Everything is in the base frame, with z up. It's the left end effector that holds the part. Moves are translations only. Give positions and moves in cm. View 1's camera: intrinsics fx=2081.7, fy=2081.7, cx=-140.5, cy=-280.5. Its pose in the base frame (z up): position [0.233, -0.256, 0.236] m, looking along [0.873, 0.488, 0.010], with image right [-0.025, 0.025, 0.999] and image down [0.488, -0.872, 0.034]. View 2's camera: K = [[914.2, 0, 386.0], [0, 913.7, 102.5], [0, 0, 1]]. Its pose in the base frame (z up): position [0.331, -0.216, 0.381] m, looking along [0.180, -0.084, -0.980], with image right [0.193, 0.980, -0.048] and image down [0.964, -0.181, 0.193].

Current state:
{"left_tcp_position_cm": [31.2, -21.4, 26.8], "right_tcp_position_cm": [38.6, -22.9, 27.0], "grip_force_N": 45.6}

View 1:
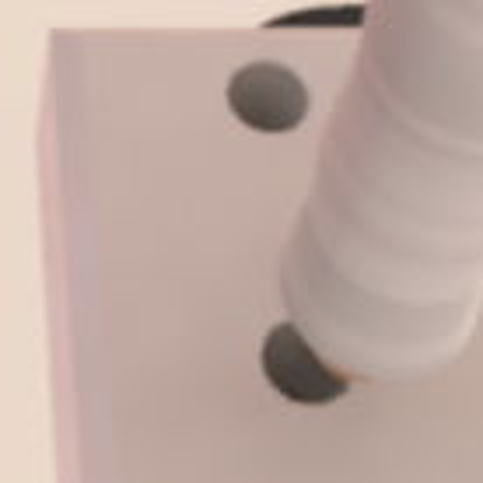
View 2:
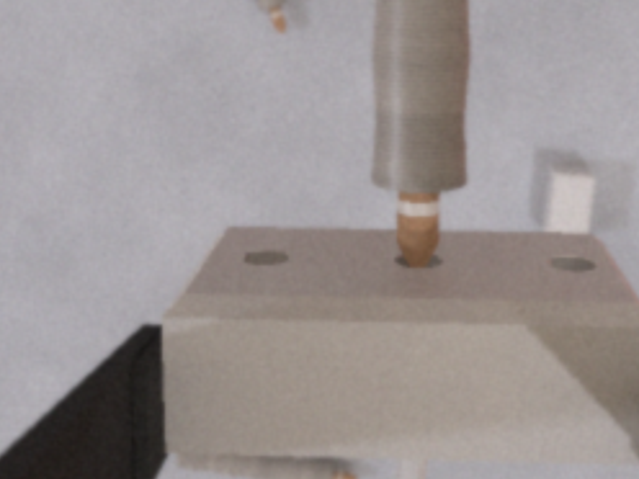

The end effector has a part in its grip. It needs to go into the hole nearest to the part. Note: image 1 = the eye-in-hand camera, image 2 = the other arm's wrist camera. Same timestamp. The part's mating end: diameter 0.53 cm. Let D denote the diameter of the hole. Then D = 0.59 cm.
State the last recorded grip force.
45.6 N
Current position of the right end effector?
[38.6, -22.9, 27.0]
